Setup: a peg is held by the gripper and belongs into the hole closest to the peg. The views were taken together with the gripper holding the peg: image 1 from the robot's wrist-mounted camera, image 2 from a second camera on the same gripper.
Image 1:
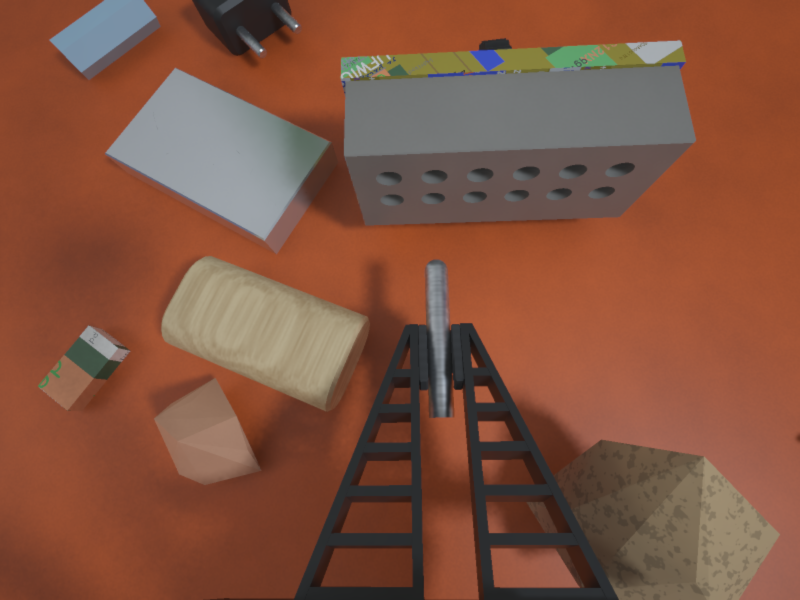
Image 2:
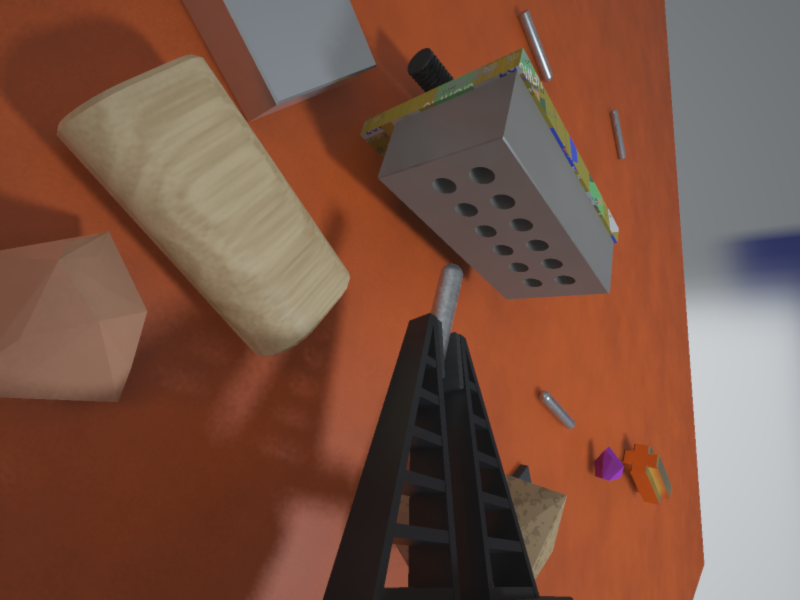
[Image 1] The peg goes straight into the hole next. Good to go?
Yes. It's lined up and straight, so guide it straight in.
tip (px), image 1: (435, 260)
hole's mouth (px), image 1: (433, 198)
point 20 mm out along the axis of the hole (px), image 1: (435, 257)
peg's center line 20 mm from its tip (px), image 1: (438, 324)
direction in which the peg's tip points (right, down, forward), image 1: [-0.01, -0.96, 0.27]
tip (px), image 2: (453, 265)
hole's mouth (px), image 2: (466, 210)
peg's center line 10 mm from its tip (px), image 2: (446, 294)
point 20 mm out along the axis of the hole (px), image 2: (454, 263)
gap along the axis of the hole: 20.8 mm
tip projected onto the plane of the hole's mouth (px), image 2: (466, 210)
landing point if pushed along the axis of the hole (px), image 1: (433, 198)
